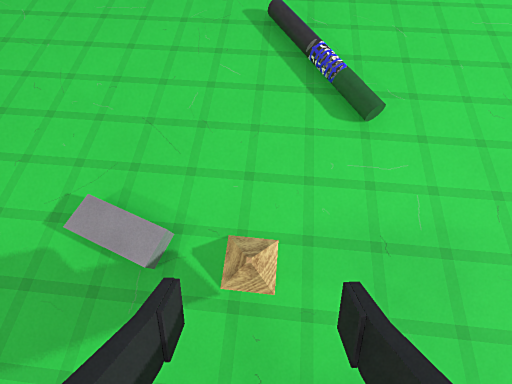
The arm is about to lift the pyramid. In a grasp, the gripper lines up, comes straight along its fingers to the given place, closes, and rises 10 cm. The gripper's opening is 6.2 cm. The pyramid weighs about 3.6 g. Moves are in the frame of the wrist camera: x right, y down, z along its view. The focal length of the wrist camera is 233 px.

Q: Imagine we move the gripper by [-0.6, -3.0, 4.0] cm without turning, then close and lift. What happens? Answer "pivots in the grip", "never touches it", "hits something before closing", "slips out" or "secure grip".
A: never touches it

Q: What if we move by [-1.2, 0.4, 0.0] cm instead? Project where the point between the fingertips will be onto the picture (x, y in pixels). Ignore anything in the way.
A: [230, 312]

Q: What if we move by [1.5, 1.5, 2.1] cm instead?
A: [290, 313]

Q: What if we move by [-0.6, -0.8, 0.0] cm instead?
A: [244, 283]
